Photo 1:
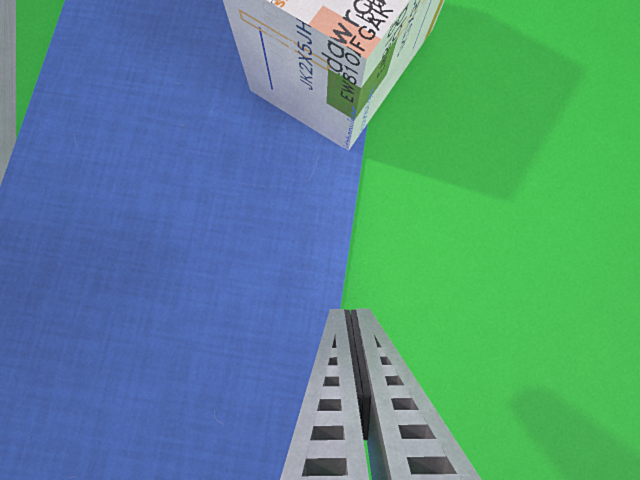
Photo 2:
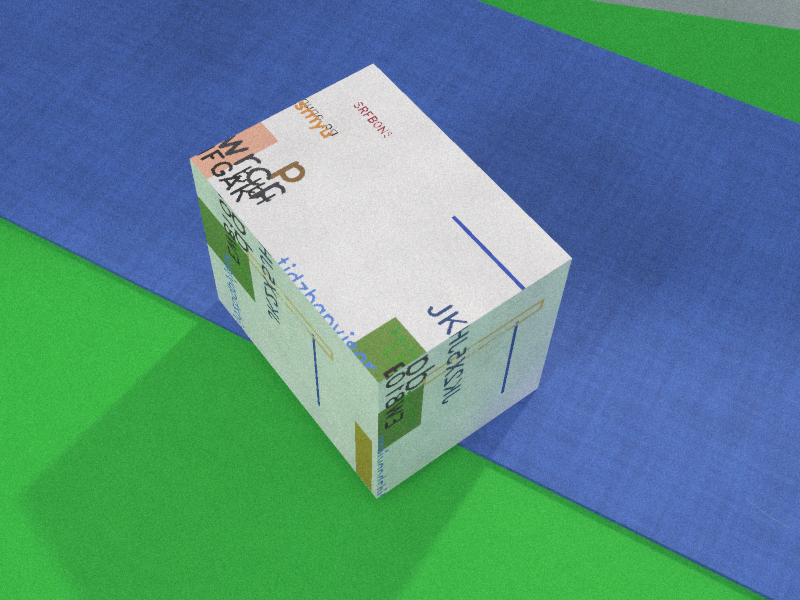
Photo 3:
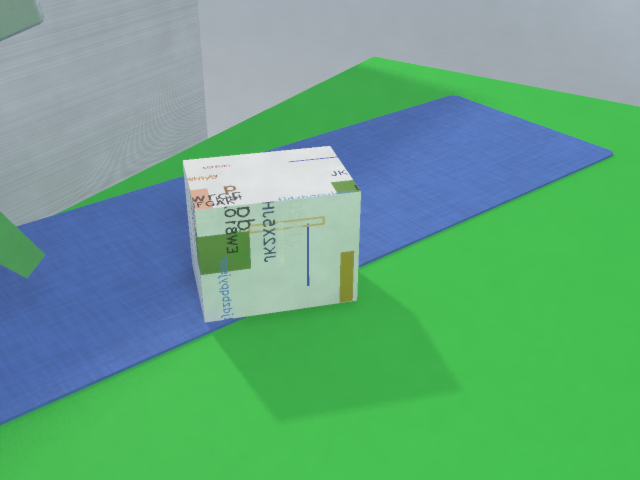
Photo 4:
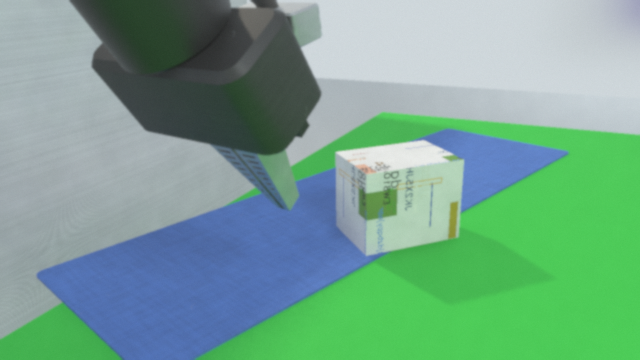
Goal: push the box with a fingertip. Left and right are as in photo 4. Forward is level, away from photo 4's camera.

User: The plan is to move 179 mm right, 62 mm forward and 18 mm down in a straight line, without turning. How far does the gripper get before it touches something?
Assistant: All the way
